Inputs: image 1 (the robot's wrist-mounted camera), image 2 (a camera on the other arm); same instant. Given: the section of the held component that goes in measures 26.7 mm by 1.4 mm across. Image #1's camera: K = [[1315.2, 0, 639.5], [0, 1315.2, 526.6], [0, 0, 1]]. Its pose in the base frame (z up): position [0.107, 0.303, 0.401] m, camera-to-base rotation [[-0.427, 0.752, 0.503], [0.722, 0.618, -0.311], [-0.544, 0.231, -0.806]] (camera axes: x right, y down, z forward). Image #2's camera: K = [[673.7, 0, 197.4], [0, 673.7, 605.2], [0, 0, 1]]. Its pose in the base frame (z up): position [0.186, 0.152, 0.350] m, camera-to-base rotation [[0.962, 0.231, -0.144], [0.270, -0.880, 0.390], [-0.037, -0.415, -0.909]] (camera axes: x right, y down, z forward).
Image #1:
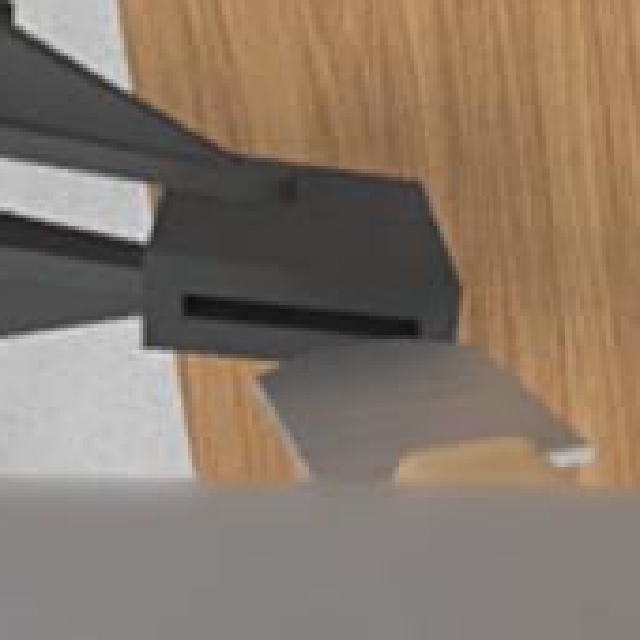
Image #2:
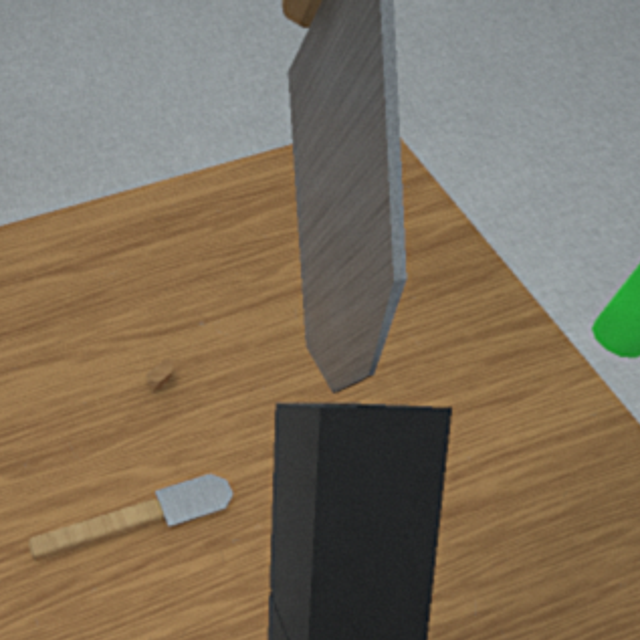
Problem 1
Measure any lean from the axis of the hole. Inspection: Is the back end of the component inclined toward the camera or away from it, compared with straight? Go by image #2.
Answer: The back end is inclined 8° away from the camera.

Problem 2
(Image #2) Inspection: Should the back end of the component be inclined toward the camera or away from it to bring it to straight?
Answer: The back end should be inclined 8° toward the camera.

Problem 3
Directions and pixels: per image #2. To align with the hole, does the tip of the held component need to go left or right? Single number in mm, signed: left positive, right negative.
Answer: 0.8

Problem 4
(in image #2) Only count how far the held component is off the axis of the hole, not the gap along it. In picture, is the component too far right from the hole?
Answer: Yes

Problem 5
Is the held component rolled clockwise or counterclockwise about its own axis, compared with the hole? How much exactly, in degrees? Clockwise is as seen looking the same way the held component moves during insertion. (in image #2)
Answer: 11° counterclockwise

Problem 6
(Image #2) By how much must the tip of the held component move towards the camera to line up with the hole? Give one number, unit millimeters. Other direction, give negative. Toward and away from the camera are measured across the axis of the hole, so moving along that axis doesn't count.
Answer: 6.6

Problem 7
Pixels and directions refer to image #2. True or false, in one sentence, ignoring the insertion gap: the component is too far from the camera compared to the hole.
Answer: True, it is too far from the camera.

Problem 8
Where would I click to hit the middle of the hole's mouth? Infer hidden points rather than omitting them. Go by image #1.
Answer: (305, 318)

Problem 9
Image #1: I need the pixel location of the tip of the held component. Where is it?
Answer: (356, 347)

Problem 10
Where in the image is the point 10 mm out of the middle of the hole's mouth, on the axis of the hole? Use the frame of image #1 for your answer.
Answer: (306, 347)

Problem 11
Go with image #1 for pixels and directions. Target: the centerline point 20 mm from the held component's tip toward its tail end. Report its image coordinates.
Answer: (398, 398)

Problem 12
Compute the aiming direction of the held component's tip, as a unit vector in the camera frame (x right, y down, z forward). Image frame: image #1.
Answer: [-0.41, -0.39, 0.82]

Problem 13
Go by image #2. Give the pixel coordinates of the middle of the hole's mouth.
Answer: (344, 404)

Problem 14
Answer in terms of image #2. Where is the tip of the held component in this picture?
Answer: (352, 384)

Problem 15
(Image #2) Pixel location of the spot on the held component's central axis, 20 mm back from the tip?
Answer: (342, 215)

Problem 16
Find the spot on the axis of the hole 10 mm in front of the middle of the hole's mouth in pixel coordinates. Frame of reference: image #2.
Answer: (349, 312)

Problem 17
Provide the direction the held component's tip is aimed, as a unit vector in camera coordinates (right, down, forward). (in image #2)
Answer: [0.09, 0.99, 0.13]

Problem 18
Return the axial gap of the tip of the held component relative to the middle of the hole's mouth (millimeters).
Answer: 2.3

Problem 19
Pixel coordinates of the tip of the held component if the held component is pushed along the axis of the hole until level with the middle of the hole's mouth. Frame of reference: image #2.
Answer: (350, 404)

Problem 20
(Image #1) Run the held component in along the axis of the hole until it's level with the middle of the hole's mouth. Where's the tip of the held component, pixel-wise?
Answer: (355, 340)

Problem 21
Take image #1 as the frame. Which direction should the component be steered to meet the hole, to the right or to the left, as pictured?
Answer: It should be steered to the left.

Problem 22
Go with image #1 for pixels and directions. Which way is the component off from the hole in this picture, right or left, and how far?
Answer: Right, 5.7 mm
